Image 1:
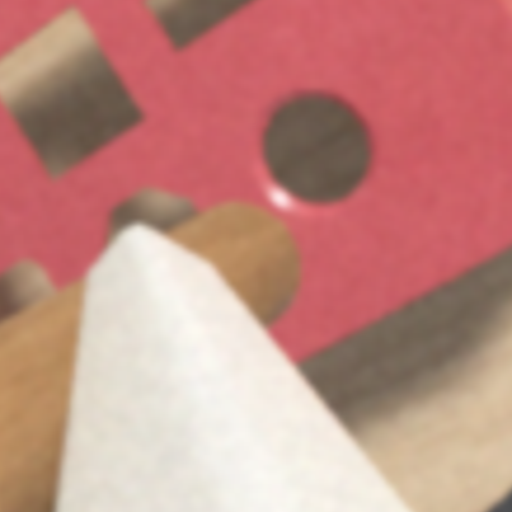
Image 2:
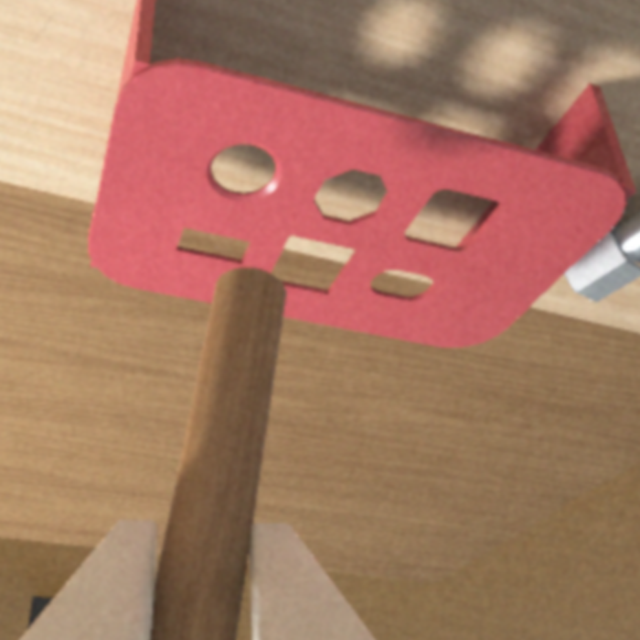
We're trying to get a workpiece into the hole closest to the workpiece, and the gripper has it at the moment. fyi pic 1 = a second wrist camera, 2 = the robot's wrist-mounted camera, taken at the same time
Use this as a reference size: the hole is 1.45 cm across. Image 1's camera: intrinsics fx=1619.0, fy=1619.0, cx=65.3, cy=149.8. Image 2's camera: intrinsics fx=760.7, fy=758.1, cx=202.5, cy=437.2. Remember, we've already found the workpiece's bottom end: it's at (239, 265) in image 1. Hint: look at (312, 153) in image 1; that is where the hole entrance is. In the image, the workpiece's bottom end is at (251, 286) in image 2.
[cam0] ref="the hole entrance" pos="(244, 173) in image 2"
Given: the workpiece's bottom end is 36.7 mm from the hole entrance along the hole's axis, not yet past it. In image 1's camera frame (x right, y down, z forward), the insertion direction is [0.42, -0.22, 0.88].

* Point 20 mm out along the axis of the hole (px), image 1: (263, 190)
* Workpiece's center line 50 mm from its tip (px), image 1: (86, 377)
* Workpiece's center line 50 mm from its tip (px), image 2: (210, 521)
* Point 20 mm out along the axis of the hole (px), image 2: (244, 239)
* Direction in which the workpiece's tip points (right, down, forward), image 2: [0.17, -0.87, 0.47]
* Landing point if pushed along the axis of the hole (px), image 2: (250, 156)
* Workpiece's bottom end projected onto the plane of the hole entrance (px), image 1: (333, 185)

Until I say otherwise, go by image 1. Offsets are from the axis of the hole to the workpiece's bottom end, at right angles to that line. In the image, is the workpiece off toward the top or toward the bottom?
Bottom

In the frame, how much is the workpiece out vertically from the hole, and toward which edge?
3.9 mm, toward the bottom edge

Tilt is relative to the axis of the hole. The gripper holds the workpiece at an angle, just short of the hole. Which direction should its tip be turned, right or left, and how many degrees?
Right, 5 degrees

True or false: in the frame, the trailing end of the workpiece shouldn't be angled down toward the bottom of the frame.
False

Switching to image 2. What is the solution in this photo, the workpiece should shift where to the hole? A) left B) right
A

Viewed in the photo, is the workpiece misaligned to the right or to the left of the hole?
Right
